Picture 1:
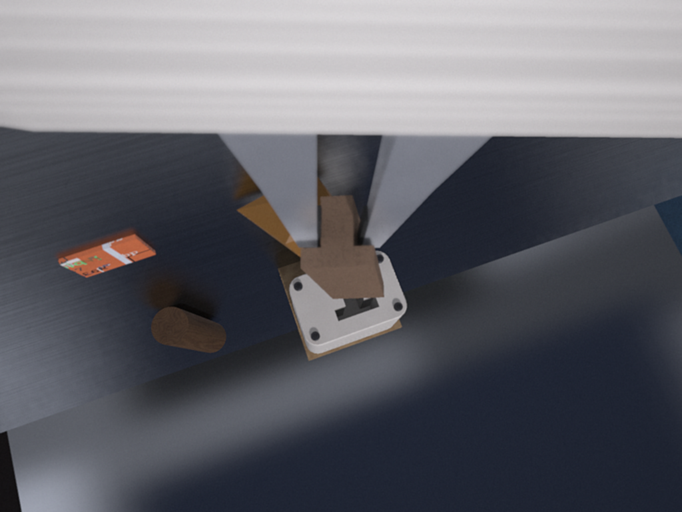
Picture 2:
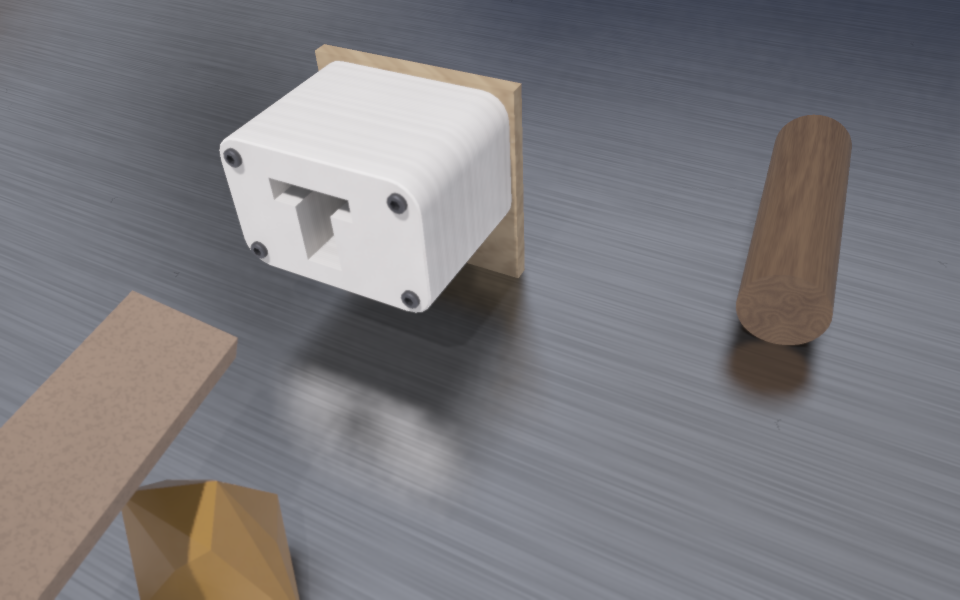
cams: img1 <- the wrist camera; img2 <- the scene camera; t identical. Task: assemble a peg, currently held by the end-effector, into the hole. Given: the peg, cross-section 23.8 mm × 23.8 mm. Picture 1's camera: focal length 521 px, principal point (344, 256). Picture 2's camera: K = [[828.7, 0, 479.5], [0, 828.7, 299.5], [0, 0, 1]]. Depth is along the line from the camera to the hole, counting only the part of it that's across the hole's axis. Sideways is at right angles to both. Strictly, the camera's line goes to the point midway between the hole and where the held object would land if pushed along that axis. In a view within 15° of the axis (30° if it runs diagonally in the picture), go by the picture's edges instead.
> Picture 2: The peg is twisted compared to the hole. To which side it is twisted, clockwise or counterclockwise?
Clockwise

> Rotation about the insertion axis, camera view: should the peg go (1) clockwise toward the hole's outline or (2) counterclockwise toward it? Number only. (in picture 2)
2

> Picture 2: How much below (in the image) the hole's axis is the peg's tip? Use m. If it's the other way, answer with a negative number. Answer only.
-0.0001

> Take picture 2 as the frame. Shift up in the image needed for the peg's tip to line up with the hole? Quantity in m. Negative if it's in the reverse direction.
-0.0001

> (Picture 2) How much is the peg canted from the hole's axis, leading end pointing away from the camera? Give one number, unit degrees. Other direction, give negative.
+7

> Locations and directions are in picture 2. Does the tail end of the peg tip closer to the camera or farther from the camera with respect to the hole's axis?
closer

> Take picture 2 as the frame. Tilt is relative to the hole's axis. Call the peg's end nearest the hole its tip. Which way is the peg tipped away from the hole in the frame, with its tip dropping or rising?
rising

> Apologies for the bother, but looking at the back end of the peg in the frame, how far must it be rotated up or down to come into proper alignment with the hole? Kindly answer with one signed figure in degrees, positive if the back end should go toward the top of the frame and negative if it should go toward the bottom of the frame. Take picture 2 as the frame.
+7°
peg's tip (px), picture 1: (357, 272)
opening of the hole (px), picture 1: (351, 293)
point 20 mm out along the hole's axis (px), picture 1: (353, 285)
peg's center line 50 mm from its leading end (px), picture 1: (345, 248)
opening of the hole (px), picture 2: (316, 228)
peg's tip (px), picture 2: (184, 349)
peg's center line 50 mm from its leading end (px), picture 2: (20, 548)
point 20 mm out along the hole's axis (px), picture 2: (265, 275)
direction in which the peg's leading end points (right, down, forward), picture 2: [0.31, -0.64, 0.71]
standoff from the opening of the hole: 0.0474 m
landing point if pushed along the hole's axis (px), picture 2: (316, 228)
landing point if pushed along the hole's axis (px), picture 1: (351, 293)
